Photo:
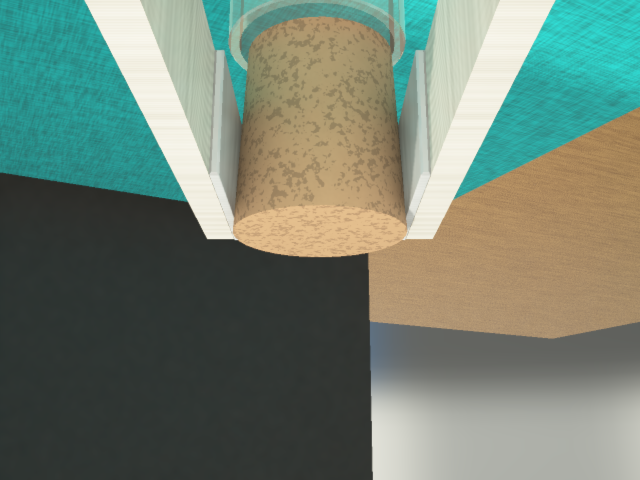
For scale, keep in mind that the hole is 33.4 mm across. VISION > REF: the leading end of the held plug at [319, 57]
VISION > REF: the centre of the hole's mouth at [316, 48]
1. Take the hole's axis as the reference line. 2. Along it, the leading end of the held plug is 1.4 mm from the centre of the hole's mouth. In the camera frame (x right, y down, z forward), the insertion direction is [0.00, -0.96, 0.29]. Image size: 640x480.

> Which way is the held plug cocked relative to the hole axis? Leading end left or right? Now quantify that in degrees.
0 degrees
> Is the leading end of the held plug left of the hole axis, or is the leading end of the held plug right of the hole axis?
Right
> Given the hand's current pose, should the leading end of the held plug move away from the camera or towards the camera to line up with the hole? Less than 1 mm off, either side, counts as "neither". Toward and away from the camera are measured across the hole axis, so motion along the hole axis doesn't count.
Towards
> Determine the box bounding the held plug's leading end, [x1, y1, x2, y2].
[248, 16, 391, 92]
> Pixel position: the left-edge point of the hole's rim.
[239, 48]
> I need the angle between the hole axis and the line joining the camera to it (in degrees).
59 degrees
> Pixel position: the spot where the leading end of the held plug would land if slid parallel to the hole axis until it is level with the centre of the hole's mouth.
[319, 52]
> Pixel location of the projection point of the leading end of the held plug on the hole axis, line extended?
[316, 54]
